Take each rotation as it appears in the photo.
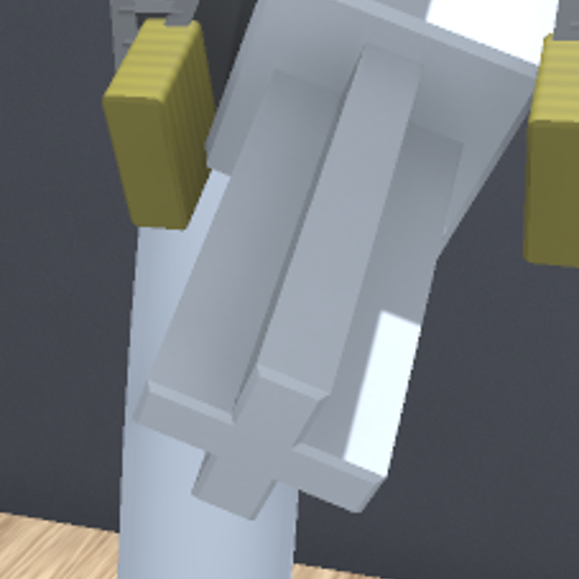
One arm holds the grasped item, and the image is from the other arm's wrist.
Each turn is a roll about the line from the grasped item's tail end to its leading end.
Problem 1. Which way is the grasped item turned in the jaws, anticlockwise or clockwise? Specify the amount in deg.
clockwise, 24°
